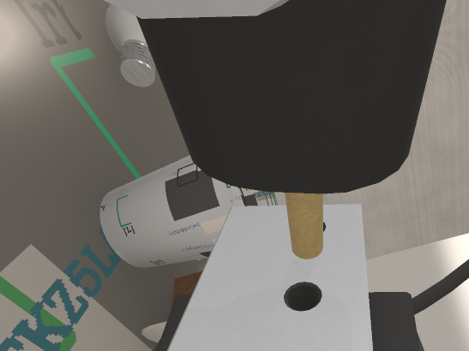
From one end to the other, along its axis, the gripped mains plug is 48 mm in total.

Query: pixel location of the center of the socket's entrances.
(307, 257)
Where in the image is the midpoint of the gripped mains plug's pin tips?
(312, 202)
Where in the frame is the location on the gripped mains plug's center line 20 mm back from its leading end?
(307, 64)
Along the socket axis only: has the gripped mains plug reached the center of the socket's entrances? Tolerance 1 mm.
No
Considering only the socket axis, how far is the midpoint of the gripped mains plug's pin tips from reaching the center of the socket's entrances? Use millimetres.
13.7 mm
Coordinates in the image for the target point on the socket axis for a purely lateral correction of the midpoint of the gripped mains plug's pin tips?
(299, 196)
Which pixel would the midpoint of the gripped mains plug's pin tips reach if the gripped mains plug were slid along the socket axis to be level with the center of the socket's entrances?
(318, 264)
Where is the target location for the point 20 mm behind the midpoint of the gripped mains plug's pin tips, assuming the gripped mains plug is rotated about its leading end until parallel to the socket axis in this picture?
(298, 55)
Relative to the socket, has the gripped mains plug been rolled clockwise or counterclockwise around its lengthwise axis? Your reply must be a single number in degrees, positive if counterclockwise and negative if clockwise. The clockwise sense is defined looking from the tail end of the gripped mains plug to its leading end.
-1
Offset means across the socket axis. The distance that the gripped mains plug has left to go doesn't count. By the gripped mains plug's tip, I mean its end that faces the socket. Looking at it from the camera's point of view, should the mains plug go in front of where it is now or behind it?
behind
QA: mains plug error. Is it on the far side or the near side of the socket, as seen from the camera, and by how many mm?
Near side, 2.1 mm
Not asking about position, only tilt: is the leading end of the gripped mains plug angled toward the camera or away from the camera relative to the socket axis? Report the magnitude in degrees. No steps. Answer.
Away, 10°
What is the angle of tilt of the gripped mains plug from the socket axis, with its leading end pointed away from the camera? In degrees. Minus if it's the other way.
+10
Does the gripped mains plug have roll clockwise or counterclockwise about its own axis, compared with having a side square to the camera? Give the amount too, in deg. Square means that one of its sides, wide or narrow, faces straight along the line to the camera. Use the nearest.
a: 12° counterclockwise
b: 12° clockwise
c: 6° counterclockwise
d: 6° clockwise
d
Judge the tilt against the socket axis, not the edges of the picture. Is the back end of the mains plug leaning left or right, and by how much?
Right, 2°
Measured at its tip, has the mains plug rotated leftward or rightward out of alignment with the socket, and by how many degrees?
Leftward, 2°
